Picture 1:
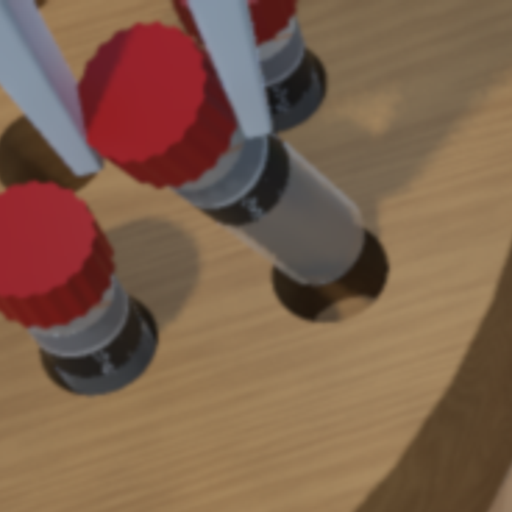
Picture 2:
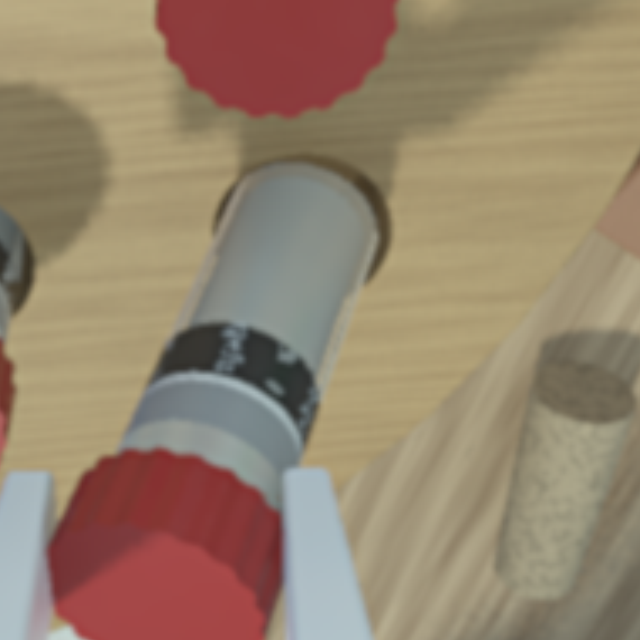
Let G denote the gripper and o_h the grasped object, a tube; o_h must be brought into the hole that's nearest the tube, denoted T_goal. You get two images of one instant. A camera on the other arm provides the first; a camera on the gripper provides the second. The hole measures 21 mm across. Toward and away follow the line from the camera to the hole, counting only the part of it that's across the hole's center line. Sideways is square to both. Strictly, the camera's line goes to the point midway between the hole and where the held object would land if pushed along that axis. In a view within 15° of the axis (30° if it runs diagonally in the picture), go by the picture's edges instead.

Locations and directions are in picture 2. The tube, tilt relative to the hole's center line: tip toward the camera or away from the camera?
toward

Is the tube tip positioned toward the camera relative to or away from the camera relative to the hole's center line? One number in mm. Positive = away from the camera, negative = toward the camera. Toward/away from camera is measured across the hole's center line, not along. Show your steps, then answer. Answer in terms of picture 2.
Picture 2: tip at (304, 219), hole at (302, 233)
Picture 1: tip at (321, 239), hole at (330, 271)
Let g be the gap along the axis, d the offset away from picture 2's camera, and s the offset to the right in picture 2
s ≈ 0.4 mm
In picture 2 it looks -1.6 mm out along the axis: 0.52 g + 0.85 d = -1.6
In picture 1 it looks 5.5 mm out along the axis: 0.57 g - 0.82 d - 0.07 s = 5.5
Solving: g = 3.7 mm, d = -4.2 mm
So: -4.2

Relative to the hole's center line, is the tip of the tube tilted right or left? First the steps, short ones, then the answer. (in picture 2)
Tip at (304, 219)
50 mm back along its center line: (173, 549)
If it were straight, that would be at (324, 509)
The difference has a component of 156.2 px left
At about 11.05 px/mm, that's 156.2 / 11.05 = 14.1 mm
Its back end leans asin(14.1 / 50) = 16° that way, so its tip points right
So: right

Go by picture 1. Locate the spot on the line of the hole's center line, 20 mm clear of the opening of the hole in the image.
(303, 204)

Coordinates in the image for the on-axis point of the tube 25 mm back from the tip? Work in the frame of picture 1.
(250, 181)

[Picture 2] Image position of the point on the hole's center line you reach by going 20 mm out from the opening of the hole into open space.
(308, 331)

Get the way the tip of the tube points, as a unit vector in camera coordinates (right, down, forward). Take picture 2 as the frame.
[0.27, -0.67, 0.70]

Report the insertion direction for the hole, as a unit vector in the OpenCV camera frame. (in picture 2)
[0.00, -0.58, 0.81]

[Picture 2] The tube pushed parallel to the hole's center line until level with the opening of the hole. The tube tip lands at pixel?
(303, 202)

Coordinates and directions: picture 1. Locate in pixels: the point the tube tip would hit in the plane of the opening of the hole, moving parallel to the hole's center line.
(326, 251)

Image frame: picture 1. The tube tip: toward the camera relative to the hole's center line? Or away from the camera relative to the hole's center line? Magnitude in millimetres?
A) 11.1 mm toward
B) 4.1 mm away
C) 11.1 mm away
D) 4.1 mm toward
B

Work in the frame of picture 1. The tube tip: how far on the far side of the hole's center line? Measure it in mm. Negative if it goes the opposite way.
4.1

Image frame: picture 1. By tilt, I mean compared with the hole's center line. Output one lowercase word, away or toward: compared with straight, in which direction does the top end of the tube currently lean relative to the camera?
toward
